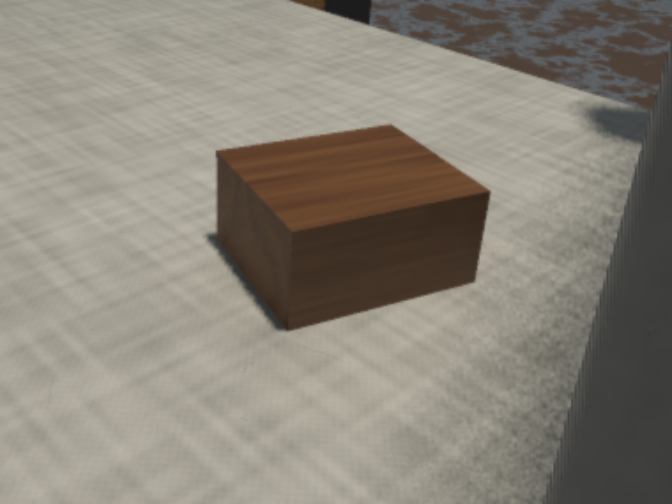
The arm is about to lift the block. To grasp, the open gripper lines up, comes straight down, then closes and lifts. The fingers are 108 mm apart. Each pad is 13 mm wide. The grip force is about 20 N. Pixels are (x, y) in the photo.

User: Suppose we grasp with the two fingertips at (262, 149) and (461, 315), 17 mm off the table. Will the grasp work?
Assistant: Yes.
